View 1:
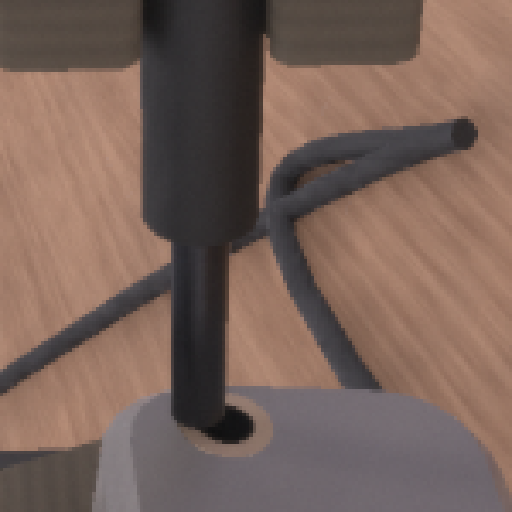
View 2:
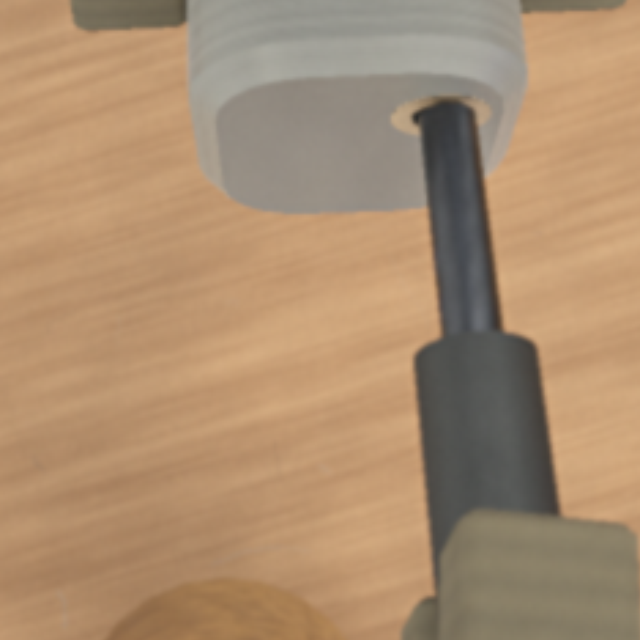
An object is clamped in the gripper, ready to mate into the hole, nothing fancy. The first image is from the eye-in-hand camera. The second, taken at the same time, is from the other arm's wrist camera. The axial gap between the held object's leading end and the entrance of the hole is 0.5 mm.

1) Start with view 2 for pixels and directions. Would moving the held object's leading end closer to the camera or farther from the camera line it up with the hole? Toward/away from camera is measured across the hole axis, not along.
farther

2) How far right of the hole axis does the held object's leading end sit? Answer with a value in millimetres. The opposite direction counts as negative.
0.4

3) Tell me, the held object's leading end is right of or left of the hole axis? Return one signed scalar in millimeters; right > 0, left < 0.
0.4

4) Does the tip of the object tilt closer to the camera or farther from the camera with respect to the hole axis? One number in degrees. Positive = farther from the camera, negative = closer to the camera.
8

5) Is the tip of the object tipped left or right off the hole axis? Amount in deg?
1° left

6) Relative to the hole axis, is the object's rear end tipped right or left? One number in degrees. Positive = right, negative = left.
1
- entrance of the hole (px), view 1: (225, 424)
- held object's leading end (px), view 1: (197, 416)
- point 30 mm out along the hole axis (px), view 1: (296, 68)
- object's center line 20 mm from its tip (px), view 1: (200, 187)
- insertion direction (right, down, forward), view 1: [-0.11, 0.82, 0.56]
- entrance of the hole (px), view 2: (440, 115)
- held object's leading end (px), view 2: (446, 110)
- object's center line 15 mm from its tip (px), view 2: (470, 311)
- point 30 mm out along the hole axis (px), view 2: (479, 559)
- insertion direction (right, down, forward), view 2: [-0.02, -0.91, 0.41]
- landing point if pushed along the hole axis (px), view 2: (445, 103)
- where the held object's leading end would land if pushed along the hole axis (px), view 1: (196, 421)

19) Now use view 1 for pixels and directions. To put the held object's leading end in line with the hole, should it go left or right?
right

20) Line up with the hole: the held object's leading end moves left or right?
right
